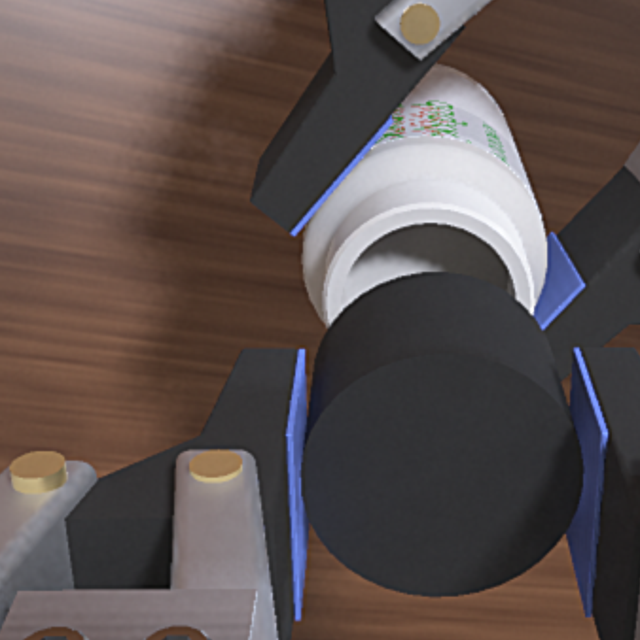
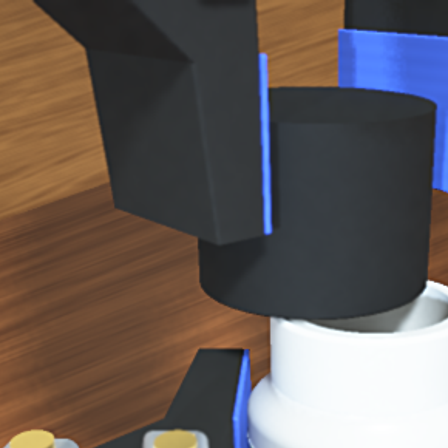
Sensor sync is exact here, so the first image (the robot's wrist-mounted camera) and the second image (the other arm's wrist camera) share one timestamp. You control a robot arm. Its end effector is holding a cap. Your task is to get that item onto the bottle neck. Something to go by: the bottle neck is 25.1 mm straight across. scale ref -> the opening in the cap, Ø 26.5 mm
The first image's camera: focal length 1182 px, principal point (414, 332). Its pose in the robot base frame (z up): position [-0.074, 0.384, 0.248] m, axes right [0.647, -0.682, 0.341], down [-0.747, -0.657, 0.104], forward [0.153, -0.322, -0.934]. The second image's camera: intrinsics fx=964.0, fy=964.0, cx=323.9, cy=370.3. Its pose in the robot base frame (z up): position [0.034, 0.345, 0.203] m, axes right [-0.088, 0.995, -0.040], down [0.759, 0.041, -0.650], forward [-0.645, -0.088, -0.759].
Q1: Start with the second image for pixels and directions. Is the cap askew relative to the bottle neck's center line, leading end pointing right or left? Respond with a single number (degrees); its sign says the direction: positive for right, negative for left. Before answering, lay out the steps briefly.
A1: Leading end at (313, 280)
20 mm back along its center line: (314, 124)
If it were straight, that would be at (313, 123)
The difference has a component of 0.9 px right
At about 8.21 px/mm, that's 0.9 / 8.21 = 0.1 mm
Its back end leans asin(0.1 / 20) = 0° that way
Final answer: 0
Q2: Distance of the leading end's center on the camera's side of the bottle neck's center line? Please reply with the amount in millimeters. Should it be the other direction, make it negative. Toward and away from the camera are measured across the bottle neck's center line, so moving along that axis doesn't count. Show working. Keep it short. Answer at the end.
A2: The second image: leading end at (313, 280), bottle neck at (371, 303)
The first image: leading end at (434, 383), bottle neck at (428, 305)
Let g be the gap along the axis, d the offset away from the second image's camera, and s the offset to the right in the second image
s ≈ -7.3 mm
In the second image it looks 2.8 mm out along the axis: 0.94 g + 0.33 d + 0.01 s = 2.8
In the first image it looks -0.2 mm across the axis (right is positive): -0.74 d - 0.68 s = -0.2
Solving: g = 0.6 mm, d = 7.0 mm
Final answer: -7.0
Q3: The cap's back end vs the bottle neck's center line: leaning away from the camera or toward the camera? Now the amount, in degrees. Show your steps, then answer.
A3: If it were straight, the cap would be seen about 72° from end-on
It's seen about 71° from end-on
Its back end leans 72 - 71 = 1° toward the camera, so its leading end points away from the camera
Final answer: Toward, 1°
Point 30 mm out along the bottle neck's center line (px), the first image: (439, 431)
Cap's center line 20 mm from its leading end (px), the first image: (441, 469)
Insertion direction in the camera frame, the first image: [-0.02, -0.42, 0.91]
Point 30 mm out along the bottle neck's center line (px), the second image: (377, 48)
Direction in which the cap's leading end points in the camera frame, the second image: [-0.01, 0.91, 0.41]
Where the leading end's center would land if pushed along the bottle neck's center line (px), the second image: (313, 284)
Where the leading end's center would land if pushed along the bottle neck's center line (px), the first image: (433, 381)
